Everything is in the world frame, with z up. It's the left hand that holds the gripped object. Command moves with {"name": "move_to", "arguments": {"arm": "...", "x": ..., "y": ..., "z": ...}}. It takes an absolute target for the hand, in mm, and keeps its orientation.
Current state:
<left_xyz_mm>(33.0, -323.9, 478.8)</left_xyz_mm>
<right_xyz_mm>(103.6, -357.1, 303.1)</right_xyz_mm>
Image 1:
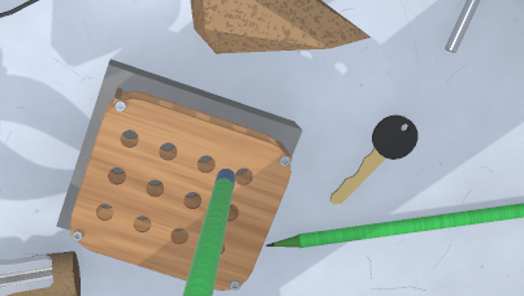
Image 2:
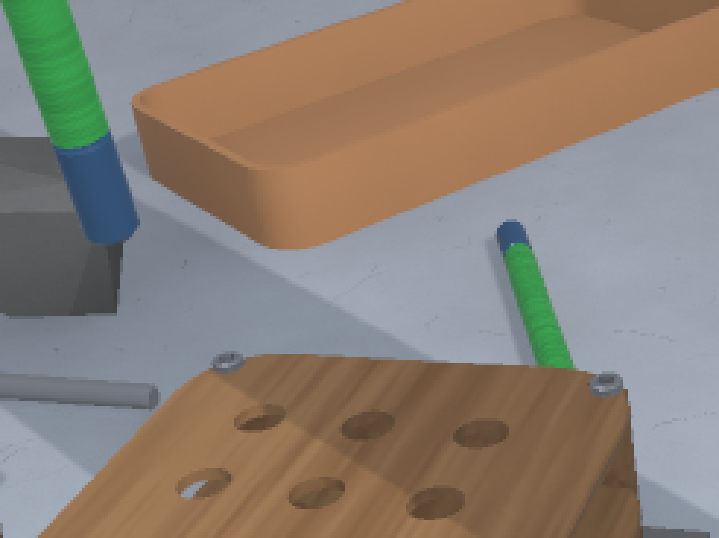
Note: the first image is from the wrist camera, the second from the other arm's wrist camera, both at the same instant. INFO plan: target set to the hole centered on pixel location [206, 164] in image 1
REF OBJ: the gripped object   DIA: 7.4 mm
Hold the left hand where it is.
{"name": "move_to", "arguments": {"arm": "left", "x": 33.0, "y": -323.9, "z": 478.8}}
